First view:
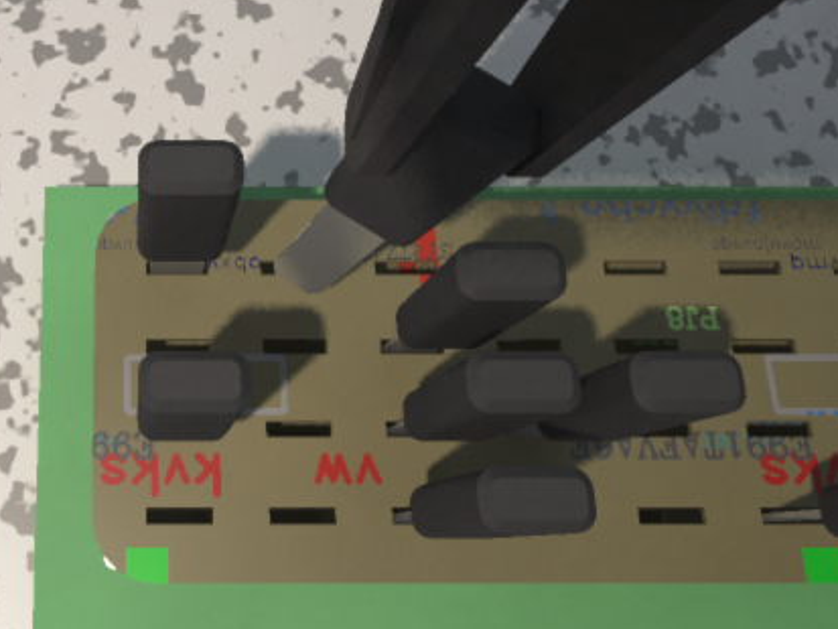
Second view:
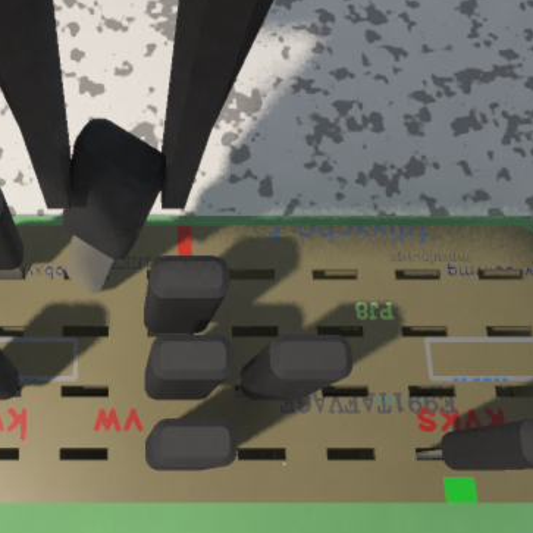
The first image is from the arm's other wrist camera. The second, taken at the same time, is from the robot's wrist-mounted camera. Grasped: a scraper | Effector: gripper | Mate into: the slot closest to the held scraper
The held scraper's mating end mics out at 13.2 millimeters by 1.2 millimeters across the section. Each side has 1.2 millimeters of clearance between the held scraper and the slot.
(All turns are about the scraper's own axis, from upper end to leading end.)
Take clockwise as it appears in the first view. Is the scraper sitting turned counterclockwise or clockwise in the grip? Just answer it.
clockwise
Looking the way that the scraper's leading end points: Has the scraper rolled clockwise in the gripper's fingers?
yes
